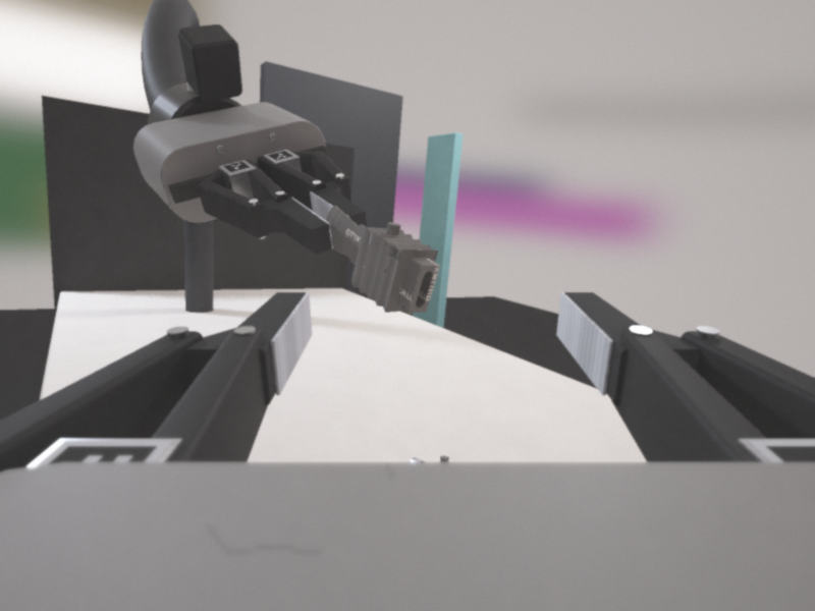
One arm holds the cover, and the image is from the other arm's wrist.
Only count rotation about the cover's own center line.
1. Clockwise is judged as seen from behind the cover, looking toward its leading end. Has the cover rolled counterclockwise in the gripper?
Yes

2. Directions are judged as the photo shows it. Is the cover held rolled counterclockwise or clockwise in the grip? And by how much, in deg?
Clockwise, 21°

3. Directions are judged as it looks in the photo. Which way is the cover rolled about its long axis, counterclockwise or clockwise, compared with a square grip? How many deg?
Clockwise, 21°
